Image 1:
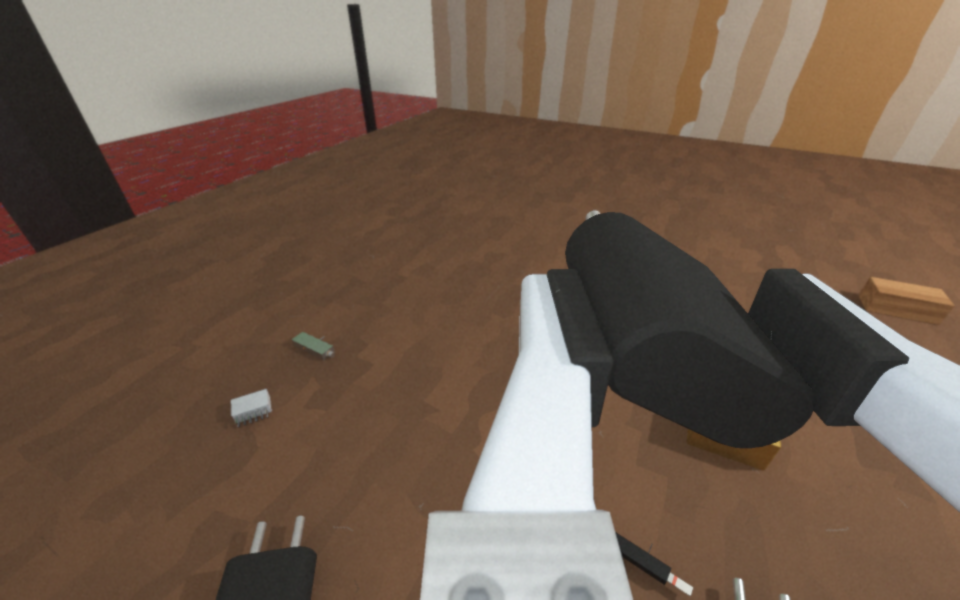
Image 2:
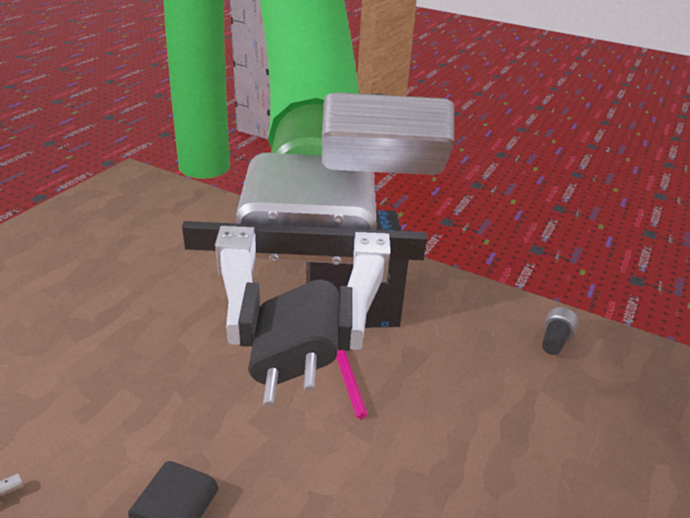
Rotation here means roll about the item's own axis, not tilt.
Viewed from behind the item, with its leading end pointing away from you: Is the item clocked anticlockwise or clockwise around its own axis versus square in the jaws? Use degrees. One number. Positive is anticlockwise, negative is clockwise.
-31.5
